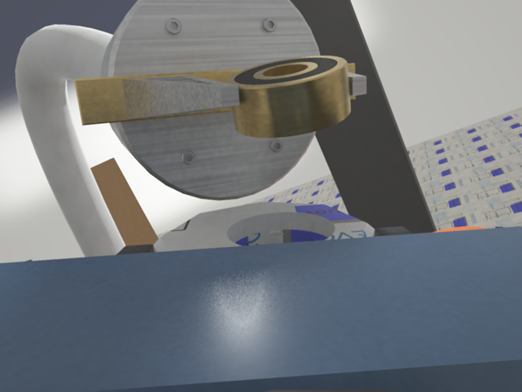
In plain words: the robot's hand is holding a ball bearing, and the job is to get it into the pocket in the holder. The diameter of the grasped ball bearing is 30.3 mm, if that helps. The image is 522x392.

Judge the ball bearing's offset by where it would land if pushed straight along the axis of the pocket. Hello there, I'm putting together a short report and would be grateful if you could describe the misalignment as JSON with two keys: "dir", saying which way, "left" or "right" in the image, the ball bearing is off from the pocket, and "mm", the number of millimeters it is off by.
{"dir": "right", "mm": 4.6}

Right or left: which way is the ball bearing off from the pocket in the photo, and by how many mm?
Right, 4.6 mm

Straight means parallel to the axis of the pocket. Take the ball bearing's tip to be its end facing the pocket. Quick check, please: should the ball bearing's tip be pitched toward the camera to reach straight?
Yes

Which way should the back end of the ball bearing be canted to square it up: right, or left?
It should be canted right.
